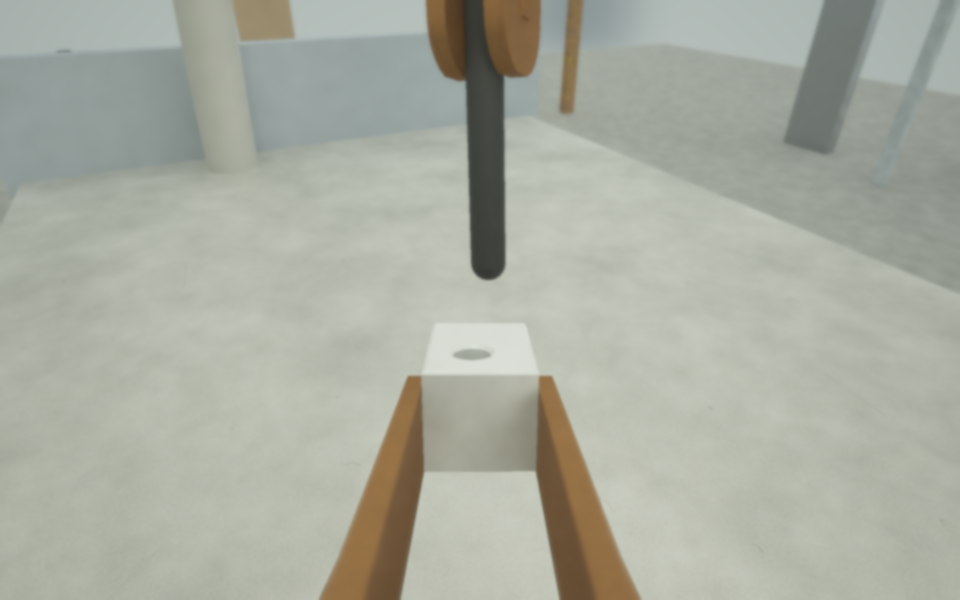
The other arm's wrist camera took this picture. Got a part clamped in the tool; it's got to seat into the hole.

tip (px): [488, 279]
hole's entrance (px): [471, 351]
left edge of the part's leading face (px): [480, 279]
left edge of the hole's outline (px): [452, 351]
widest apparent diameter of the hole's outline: 39 px
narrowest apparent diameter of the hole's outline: 14 px
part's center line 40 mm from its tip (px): [483, 30]
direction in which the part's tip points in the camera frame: [0.02, 0.96, 0.29]
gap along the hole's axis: 14.2 mm
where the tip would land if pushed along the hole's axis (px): [488, 355]

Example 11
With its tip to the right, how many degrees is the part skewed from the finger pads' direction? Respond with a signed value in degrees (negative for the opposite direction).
0

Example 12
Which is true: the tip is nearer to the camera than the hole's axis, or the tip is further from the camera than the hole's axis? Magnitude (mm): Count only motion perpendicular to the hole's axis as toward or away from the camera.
nearer, 1.8 mm

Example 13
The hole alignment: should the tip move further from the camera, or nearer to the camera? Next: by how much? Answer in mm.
further, 1.8 mm

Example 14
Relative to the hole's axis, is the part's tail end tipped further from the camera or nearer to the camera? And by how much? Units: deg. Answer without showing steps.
nearer, 1 degree
